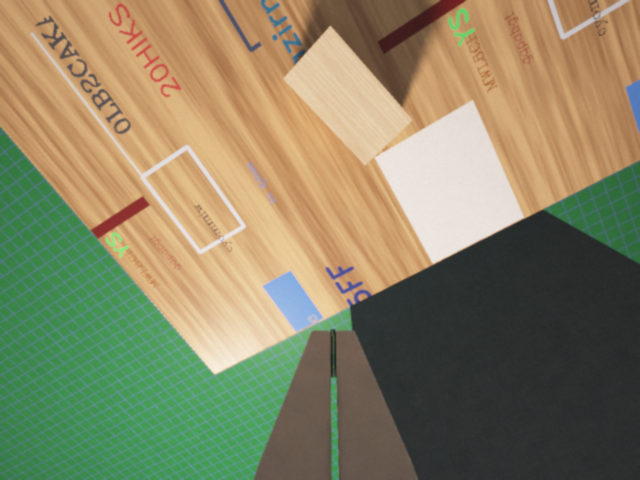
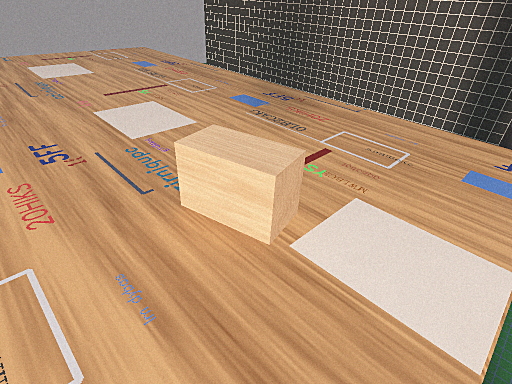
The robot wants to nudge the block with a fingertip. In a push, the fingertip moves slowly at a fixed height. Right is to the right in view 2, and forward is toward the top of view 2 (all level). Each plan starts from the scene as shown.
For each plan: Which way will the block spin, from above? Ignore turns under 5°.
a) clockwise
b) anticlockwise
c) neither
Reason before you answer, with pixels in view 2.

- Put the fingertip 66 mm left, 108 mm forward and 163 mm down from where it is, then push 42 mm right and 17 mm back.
Center of mass: [239, 179]
Path: [166, 175] to [220, 189]
The line of the push goes through the center of mass.
That leaves almost no lever to turn it.
Answer: c

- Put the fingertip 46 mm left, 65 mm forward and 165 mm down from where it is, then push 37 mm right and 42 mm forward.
Center of mass: [239, 179]
Path: [181, 211] to [241, 180]
Looking along the push, its line passes 14 mm left of the center of mass.
Pushing on the left turns it clockwise.
Answer: a

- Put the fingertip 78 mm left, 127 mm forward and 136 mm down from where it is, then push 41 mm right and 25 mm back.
Center of mass: [239, 179]
Path: [152, 131] to [201, 147]
Looking along the push, its line passes 1 mm right of the center of mass.
That leaves almost no lever to turn it.
Answer: c
